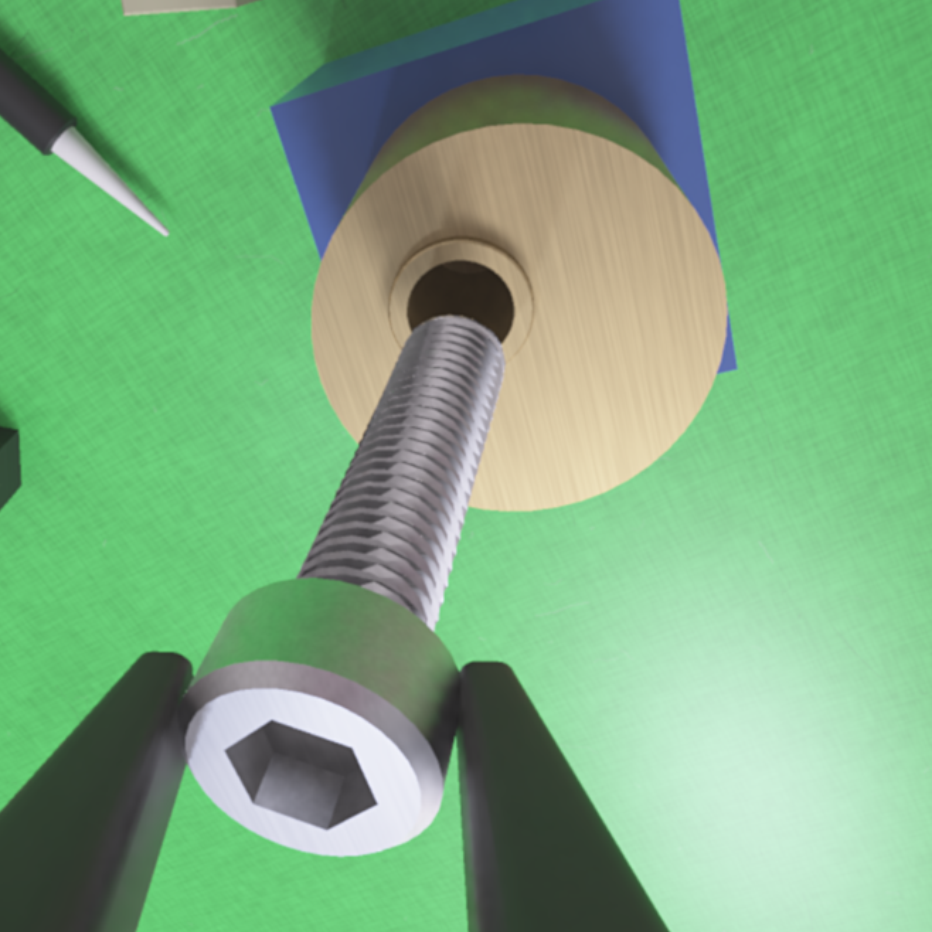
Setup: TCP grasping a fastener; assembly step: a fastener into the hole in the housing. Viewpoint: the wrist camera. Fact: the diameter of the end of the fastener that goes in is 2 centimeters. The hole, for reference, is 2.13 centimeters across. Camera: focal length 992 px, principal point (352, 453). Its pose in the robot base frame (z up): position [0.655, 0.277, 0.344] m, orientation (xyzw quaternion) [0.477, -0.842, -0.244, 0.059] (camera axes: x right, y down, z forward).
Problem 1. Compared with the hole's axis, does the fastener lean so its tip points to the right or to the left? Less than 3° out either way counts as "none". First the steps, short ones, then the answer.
Tip at (454, 360)
50 mm back along its center line: (396, 518)
If it were straight, that would be at (439, 494)
The difference has a component of 40.5 px to the left
At about 6.84 px/mm, that's 40.5 / 6.84 = 5.9 mm
Its tail end leans asin(5.9 / 50) = 7° that way, so its tip points to the right
Answer: right
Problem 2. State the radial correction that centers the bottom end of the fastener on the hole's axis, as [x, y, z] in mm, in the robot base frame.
[4.0, -3.0, 0.0]
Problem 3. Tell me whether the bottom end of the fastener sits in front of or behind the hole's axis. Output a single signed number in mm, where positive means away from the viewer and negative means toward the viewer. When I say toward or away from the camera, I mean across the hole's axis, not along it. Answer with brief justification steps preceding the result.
Tip at (454, 360), hole at (460, 312)
Gap along the axis ≈ 12.6 mm
Pushed straight in, it lands at (457, 336)
Its miss has a component of 24.0 px away from the viewer
Scale that way ≈ 4.75 px/mm
Offset = 24.0 / 4.75 = 5.1 mm
Answer: 5.1
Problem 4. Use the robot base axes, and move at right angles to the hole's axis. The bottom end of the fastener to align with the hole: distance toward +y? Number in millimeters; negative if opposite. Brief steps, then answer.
Move to the right ≈ 0.1 mm, along [-0.59, -0.81, 0.00]
Move away from the viewer ≈ -5.0 mm, along [-0.81, 0.59, 0.00]
y: 0.1 × -0.81 + -5.0 × 0.59 = -3.0 mm
Answer: -3.0
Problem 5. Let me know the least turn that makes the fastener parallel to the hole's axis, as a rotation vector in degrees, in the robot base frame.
[9, 1, 0]
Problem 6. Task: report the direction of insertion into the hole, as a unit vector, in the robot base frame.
[0.00, 0.00, -1.00]
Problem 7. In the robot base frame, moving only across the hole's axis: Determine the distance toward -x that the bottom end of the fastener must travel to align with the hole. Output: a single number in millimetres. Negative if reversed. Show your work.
Move to the right ≈ 0.1 mm, along [-0.59, -0.81, 0.00]
Move away from the viewer ≈ -5.0 mm, along [-0.81, 0.59, 0.00]
x: 0.1 × -0.59 + -5.0 × -0.81 = 4.0 mm
Answer: -4.0
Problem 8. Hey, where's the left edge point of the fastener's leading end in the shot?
(407, 352)
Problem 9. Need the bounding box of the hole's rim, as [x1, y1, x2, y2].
[406, 260, 514, 361]
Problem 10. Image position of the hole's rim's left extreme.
(406, 307)
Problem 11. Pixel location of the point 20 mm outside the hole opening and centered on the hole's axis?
(455, 350)
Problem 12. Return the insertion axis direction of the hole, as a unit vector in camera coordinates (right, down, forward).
[0.13, -0.47, 0.87]
